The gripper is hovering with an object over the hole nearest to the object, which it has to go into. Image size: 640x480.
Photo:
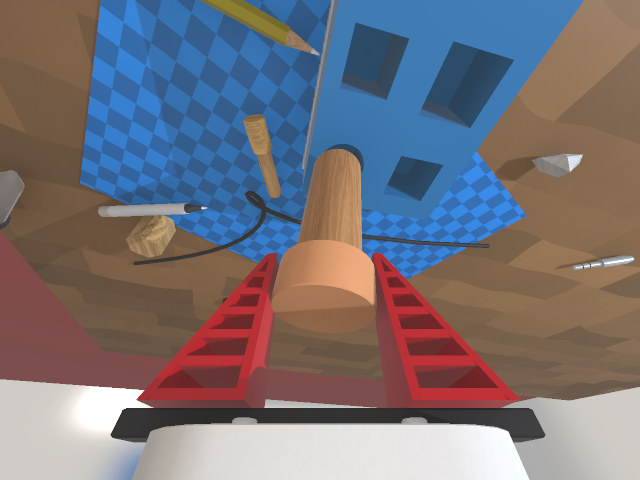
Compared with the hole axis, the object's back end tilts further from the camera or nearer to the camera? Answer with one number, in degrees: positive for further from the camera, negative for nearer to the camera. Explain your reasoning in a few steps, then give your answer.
If it were straight, the object would be seen about 30° from end-on
It's seen about 32° from end-on
Its back end leans 32 - 30 = 2° further from the camera, so its tip points nearer to the camera
Answer: +2
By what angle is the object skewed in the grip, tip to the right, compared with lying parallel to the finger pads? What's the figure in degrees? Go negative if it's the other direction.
+6
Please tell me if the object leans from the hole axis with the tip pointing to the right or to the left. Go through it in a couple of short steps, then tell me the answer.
Tip at (337, 170)
50 mm back along its center line: (331, 228)
If it were straight, that would be at (341, 226)
The difference has a component of 10.9 px to the left
At about 2.11 px/mm, that's 10.9 / 2.11 = 5.2 mm
Its back end leans asin(5.2 / 50) = 6° that way, so its tip points to the right
Answer: right
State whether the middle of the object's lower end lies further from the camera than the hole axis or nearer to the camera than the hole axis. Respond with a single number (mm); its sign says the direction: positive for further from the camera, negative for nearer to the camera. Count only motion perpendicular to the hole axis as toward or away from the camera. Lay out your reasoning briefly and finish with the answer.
Tip at (337, 170), hole at (341, 165)
Gap along the axis ≈ 8.3 mm
Pushed straight in, it lands at (336, 164)
Its miss has a component of 2.4 px nearer to the camera
Scale that way ≈ 1.42 px/mm
Offset = 2.4 / 1.42 = 1.7 mm
Answer: -1.7
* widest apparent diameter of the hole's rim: 45 px
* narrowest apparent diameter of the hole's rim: 41 px
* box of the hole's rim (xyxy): [318, 143, 364, 185]
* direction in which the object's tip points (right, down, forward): [0.10, -0.74, 0.66]
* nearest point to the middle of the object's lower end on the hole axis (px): (342, 172)
